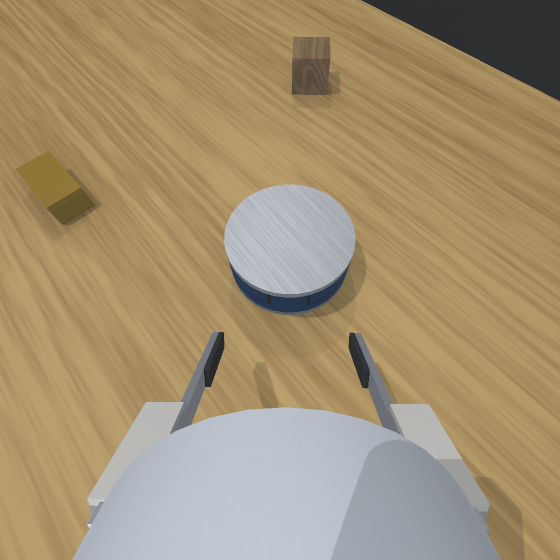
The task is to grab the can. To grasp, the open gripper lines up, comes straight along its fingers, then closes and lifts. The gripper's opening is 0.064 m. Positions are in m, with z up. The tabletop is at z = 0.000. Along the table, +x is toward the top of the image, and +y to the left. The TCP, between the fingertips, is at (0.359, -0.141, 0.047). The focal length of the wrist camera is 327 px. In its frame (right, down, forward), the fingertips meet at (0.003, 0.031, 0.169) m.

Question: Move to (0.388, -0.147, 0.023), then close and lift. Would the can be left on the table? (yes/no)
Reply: yes

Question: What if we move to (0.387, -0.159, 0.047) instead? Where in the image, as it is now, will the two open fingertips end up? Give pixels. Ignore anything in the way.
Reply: (260, 290) and (376, 290)

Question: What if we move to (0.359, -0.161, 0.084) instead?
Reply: (257, 314) and (413, 314)
